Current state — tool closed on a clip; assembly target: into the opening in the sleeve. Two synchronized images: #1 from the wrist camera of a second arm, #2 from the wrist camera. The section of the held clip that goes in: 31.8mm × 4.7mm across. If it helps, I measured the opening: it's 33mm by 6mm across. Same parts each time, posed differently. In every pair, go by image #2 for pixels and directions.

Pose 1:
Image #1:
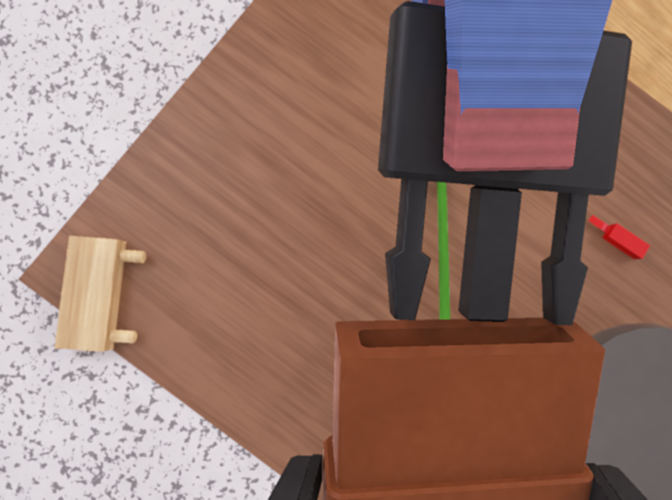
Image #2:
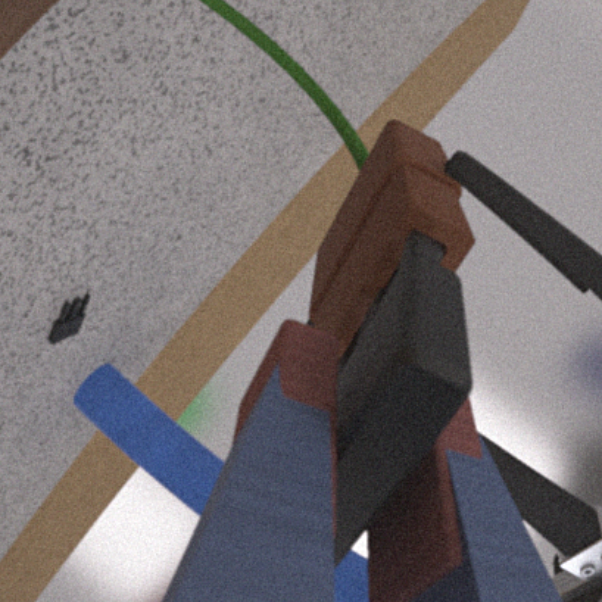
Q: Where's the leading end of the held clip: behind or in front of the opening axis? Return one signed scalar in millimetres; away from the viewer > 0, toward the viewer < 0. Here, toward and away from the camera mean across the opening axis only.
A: -3
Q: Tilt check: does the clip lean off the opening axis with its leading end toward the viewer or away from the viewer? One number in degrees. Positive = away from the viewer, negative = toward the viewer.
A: +8
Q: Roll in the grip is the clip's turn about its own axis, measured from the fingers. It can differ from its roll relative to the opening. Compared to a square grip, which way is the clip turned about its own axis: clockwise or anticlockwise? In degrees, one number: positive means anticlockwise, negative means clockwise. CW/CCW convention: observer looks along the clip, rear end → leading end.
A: +1

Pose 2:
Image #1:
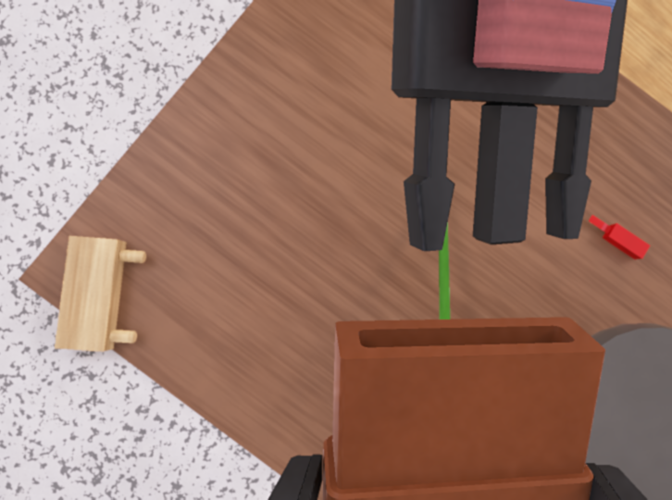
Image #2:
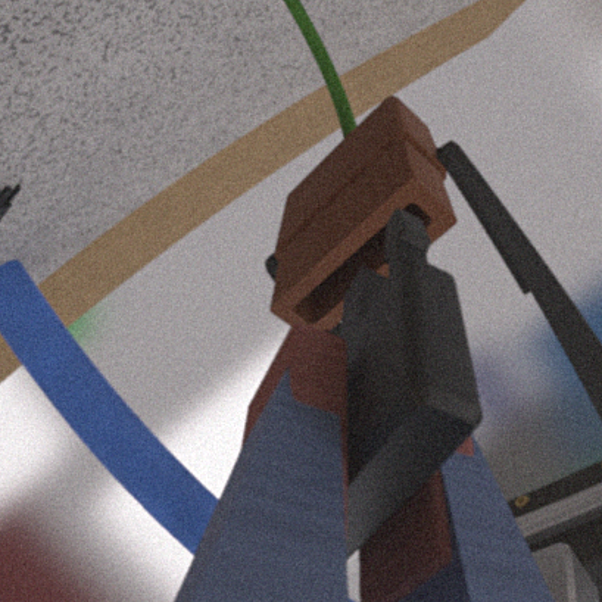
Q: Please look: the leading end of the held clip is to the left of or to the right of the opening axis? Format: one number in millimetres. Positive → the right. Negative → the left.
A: +1
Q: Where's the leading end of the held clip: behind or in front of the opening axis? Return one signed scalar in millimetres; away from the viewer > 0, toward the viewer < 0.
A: -5
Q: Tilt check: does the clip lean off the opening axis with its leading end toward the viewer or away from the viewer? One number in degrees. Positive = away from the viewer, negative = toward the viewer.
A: +3
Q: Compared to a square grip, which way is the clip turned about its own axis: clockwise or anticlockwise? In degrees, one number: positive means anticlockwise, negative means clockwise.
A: 0

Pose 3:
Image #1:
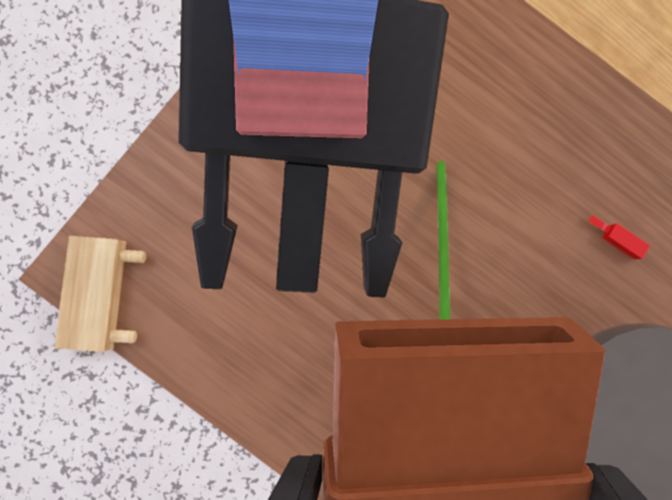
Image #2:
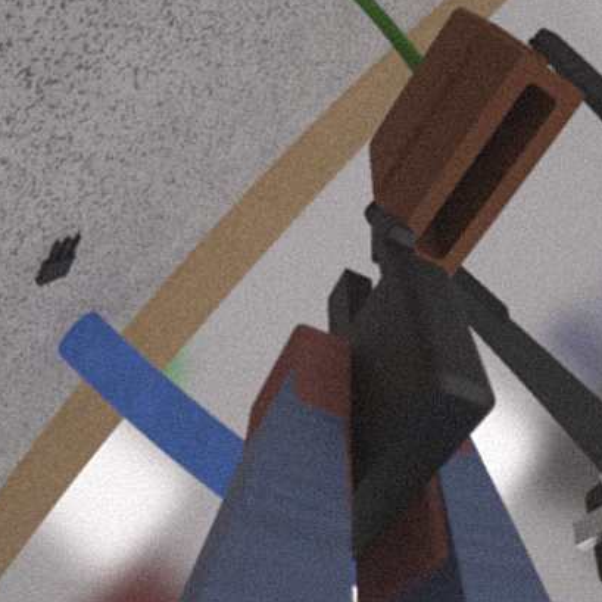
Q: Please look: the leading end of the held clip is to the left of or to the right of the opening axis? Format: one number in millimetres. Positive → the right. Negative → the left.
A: -25
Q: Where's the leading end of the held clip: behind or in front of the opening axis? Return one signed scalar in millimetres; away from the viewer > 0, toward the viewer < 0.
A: +12
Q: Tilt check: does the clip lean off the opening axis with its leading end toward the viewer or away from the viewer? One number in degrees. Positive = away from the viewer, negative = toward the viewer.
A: +3
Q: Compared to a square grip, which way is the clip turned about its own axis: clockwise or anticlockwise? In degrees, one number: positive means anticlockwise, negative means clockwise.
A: -1

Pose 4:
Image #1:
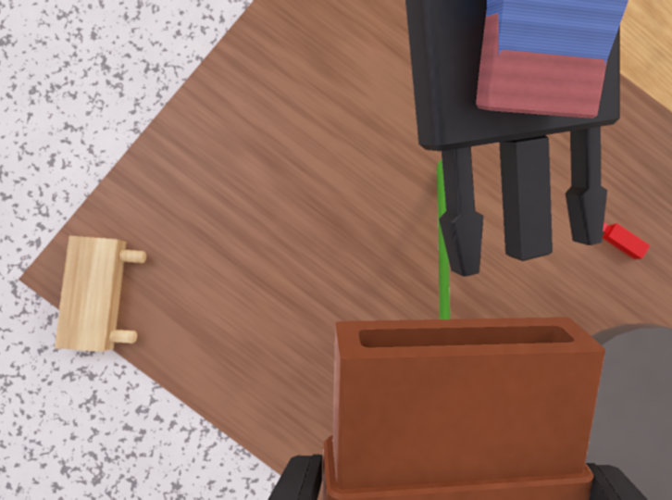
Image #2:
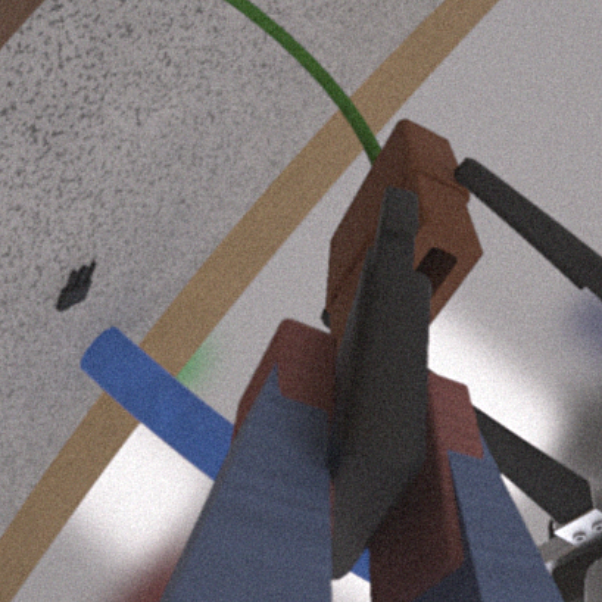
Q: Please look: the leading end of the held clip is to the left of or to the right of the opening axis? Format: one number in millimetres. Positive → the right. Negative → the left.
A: -3
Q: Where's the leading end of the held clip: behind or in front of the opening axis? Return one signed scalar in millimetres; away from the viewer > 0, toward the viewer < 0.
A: -18
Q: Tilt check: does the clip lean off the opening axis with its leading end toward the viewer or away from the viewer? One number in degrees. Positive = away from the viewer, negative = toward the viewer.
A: -6
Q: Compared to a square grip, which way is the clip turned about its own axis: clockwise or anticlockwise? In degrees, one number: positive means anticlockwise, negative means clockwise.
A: +15

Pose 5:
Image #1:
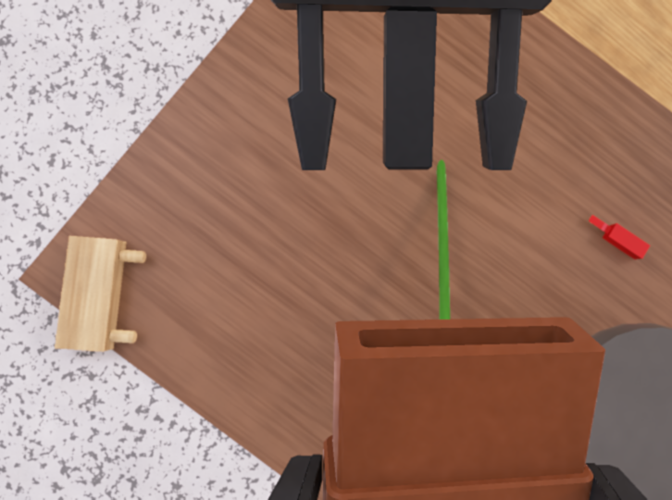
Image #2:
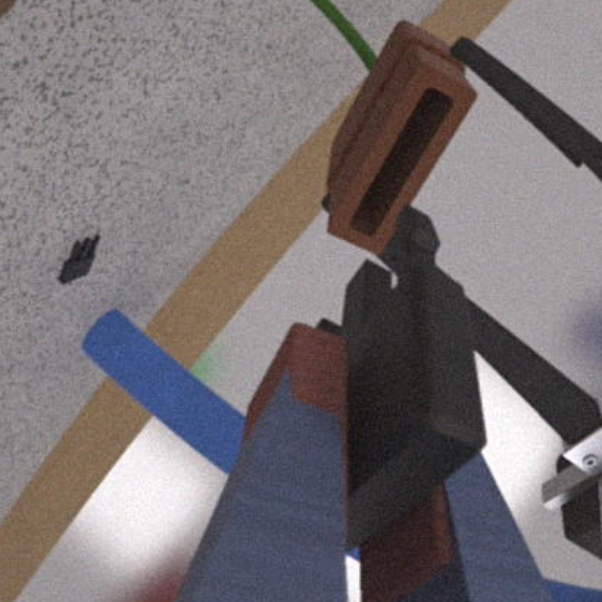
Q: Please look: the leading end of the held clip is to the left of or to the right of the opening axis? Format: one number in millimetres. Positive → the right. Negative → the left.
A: -7
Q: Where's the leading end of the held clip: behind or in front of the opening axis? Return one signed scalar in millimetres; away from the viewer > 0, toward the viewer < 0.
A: +8
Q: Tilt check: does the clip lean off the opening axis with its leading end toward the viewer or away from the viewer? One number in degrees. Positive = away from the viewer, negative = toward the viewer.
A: -1
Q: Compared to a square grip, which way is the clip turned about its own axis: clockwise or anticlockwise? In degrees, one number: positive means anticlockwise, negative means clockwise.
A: -4

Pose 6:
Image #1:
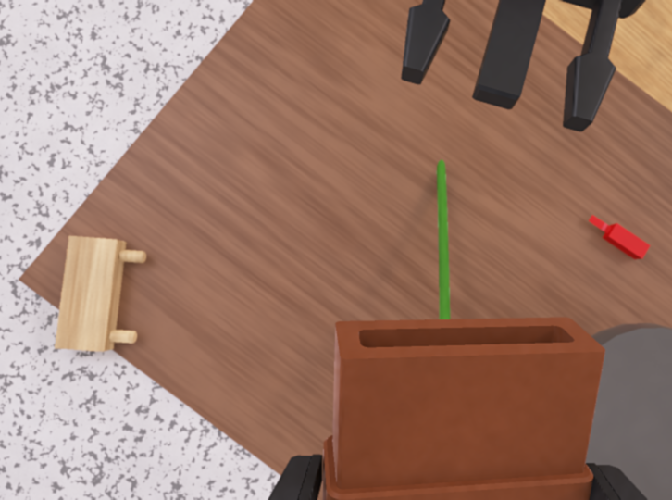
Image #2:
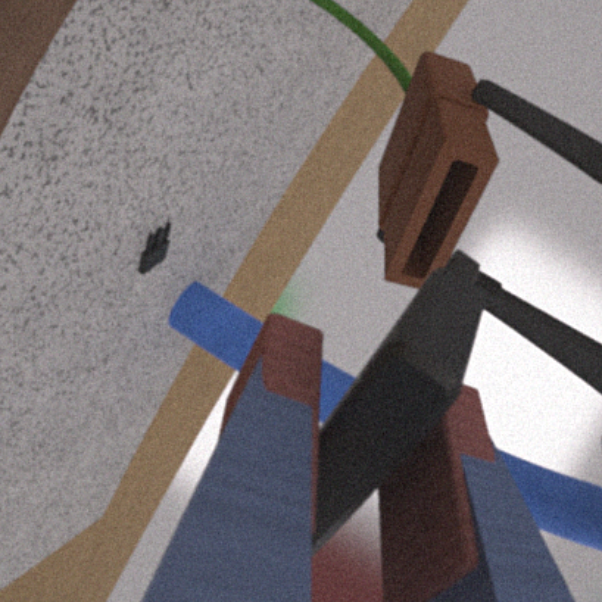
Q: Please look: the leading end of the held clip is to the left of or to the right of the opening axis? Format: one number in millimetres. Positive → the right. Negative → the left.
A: -5
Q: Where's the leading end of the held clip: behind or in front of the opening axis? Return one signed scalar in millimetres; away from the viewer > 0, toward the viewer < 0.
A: -6
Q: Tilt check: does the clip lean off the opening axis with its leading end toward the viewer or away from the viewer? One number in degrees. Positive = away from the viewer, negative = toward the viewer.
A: +26
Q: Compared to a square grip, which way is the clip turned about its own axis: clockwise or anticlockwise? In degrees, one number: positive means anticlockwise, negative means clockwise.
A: -3
